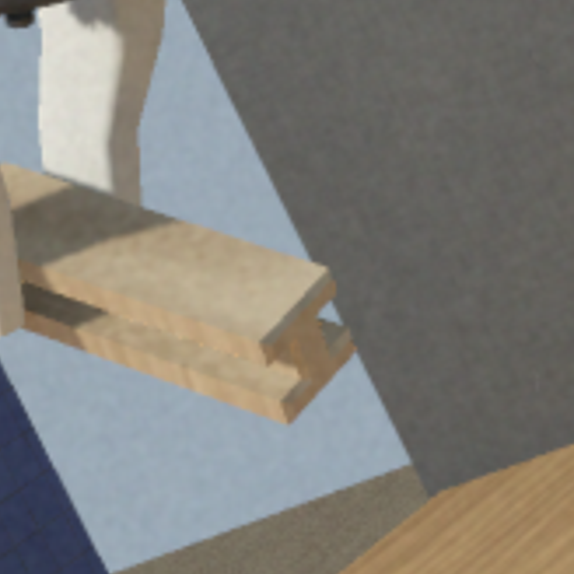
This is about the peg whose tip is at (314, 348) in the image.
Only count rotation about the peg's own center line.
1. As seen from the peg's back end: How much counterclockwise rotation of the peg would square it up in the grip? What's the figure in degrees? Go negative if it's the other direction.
17.3
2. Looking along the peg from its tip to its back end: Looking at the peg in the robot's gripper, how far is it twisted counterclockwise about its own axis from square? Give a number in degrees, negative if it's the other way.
17.3
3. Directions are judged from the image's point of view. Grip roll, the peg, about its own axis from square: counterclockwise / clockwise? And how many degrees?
counterclockwise, 17.3 degrees
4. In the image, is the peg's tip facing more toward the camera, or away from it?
toward
